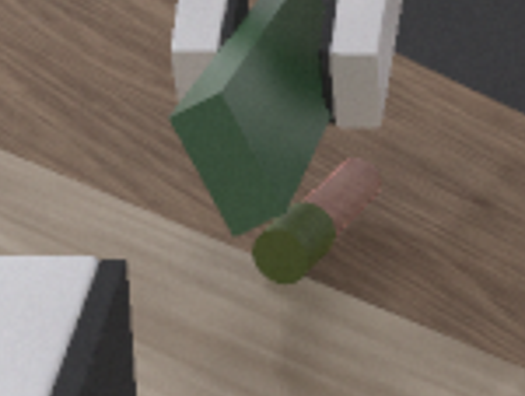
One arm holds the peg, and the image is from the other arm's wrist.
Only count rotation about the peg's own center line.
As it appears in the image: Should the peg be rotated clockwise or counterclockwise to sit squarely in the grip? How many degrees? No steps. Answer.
27° clockwise
